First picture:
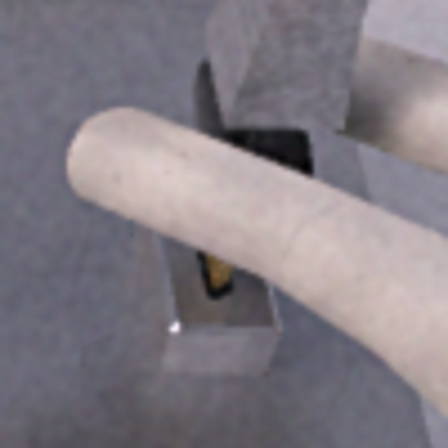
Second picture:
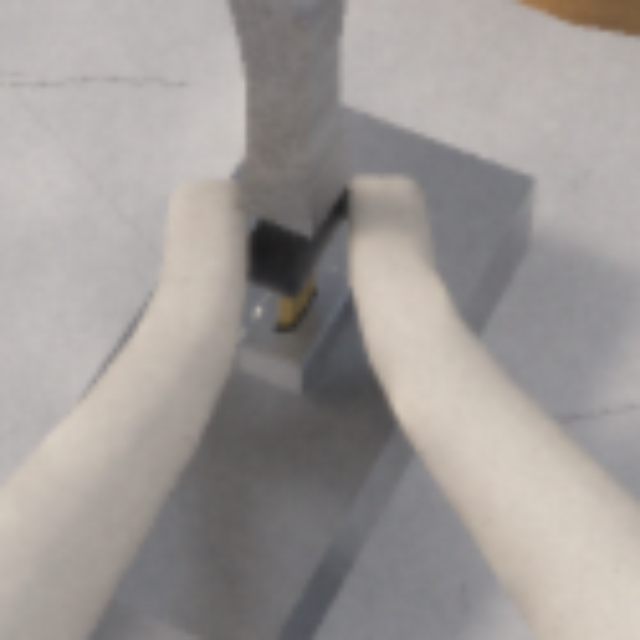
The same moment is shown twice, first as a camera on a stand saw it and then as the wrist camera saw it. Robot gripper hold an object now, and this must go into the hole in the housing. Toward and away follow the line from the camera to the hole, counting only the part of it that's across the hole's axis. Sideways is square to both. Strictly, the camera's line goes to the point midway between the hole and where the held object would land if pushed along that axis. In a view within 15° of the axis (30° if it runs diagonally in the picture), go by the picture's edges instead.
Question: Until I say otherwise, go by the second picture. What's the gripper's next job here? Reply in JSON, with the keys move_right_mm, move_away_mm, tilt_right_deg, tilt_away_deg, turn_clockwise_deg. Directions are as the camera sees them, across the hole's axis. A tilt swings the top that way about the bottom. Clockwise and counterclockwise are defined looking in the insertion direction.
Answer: {"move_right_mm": -0.1, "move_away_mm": -0.2, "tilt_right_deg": 0, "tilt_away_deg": 0, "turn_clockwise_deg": 0}

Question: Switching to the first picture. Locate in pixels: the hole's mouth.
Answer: [214, 260]

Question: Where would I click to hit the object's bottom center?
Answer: [214, 256]

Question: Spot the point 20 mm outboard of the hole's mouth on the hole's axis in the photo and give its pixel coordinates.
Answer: [287, 37]

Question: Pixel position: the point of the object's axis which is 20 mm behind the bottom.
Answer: [288, 33]

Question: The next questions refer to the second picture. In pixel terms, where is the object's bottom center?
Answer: [299, 304]

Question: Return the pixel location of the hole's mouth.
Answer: [297, 307]

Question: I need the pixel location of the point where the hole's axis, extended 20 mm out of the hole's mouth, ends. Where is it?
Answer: [293, 162]

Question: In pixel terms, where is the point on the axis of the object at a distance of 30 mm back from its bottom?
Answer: [293, 77]

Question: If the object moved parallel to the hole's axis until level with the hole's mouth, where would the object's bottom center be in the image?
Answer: [299, 305]

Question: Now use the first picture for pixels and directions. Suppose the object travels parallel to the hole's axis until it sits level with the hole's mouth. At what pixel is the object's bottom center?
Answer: [213, 257]
